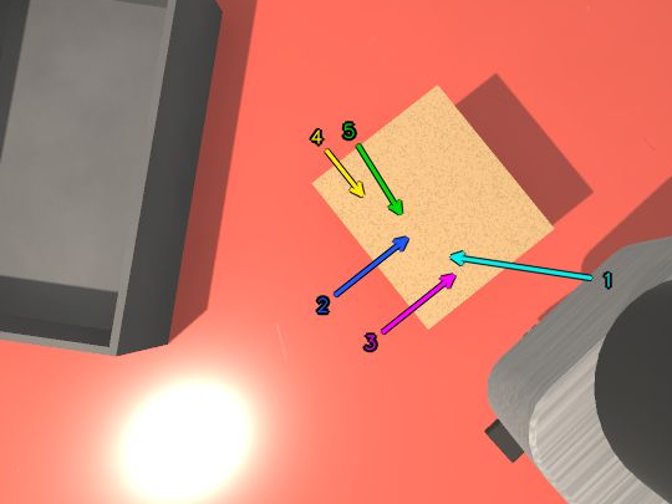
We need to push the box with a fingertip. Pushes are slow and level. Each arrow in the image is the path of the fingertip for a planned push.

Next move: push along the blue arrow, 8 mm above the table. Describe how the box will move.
It slides along with almost no turn.
